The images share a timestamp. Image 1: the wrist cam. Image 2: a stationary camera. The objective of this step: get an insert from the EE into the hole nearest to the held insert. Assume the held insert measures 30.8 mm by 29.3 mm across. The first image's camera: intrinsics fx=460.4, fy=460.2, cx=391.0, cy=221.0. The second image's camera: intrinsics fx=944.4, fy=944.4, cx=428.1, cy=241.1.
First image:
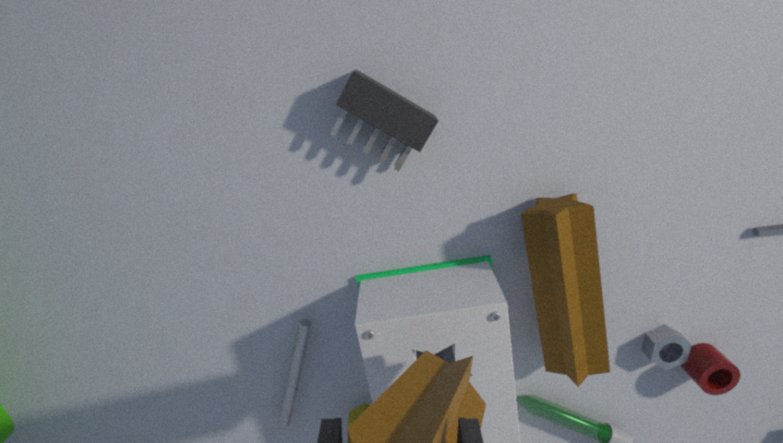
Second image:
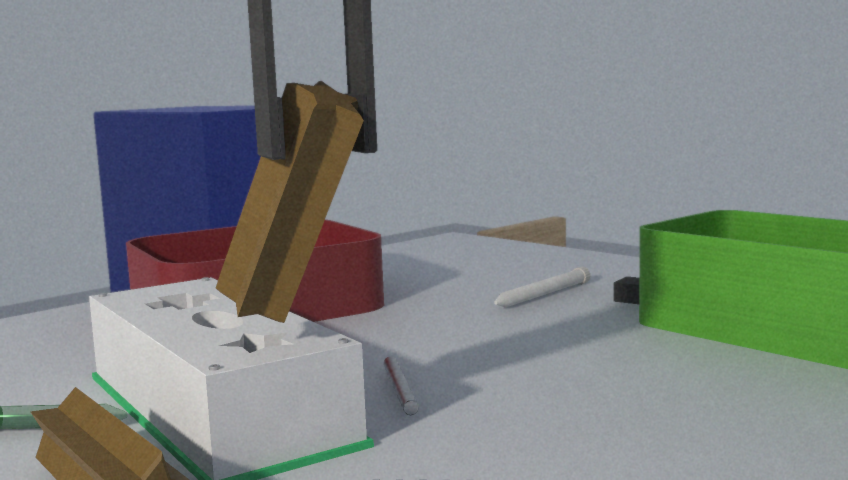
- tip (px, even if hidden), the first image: (448, 384)
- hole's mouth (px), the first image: (437, 371)
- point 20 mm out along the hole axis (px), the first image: (441, 402)
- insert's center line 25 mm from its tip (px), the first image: (437, 403)
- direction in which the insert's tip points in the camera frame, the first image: [0.27, 0.07, 0.96]
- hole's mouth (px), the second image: (259, 341)
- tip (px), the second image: (254, 303)
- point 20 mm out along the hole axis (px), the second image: (255, 293)
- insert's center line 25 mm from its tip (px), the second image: (273, 250)
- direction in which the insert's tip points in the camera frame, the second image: [-0.37, 0.83, 0.41]
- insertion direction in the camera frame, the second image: [0.04, 0.98, 0.17]
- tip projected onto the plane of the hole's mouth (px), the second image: (257, 346)
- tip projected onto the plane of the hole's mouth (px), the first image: (443, 357)
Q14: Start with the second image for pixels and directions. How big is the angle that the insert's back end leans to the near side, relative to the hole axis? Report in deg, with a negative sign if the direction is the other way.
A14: 21
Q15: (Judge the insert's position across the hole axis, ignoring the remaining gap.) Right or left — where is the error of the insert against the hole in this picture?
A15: Left
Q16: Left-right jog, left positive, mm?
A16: -0.9 mm
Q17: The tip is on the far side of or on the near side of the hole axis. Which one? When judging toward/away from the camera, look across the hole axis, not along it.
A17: near side
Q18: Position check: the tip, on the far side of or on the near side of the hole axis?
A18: near side
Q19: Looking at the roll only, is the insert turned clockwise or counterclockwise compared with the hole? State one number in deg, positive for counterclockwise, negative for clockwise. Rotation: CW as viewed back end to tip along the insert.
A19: -10
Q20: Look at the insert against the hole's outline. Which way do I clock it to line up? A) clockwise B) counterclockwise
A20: B
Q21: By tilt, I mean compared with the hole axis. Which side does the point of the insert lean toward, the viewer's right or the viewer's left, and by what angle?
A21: The viewer's left, 20°
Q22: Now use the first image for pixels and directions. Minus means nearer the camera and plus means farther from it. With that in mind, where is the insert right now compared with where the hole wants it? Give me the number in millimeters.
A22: -6.8 mm
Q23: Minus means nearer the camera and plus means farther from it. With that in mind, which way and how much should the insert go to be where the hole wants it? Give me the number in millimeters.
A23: +6.8 mm
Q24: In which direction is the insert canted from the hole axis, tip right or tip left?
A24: right
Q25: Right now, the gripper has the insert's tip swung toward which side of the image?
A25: Right
